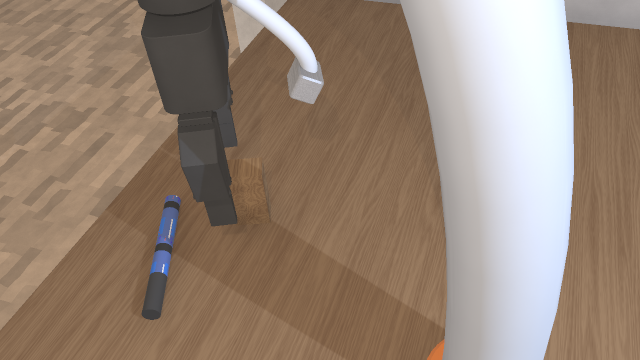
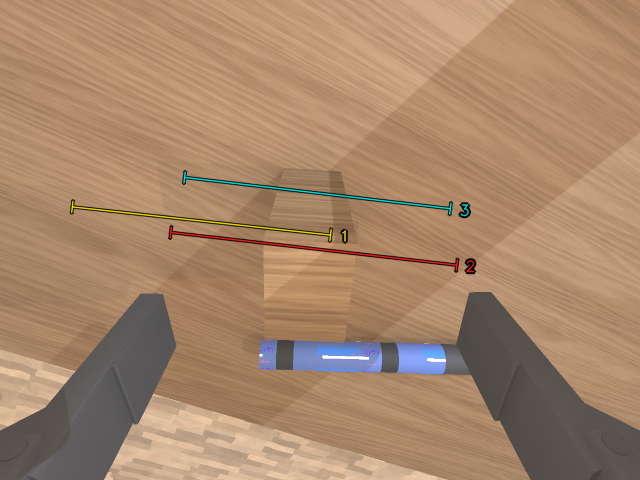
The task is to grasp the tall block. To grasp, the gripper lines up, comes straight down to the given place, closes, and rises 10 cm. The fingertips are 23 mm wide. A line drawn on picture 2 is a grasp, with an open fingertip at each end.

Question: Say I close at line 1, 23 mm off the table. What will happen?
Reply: A finger hits the tall block on the way in.
